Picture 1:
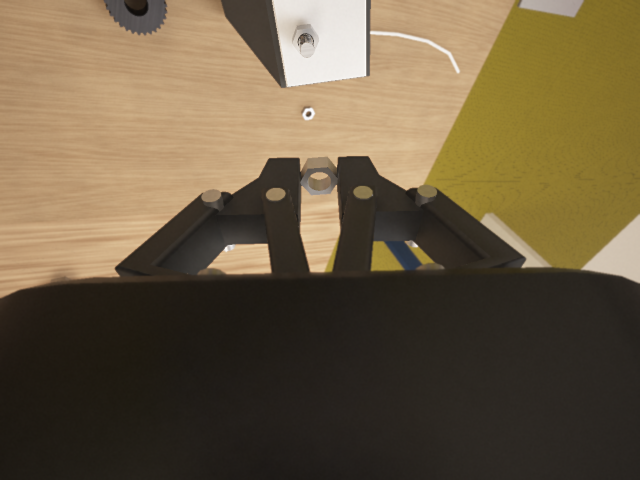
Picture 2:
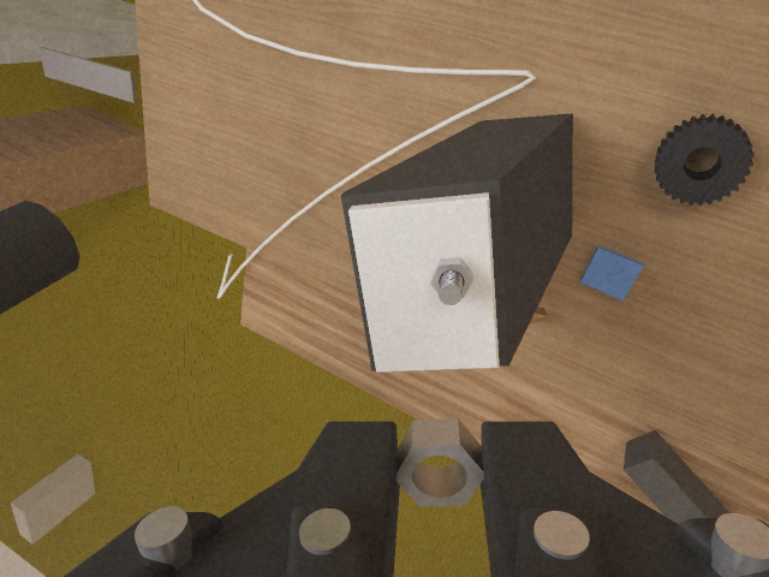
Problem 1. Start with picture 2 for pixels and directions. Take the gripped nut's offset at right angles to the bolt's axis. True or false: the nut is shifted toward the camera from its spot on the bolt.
True

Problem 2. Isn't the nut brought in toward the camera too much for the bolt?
Yes
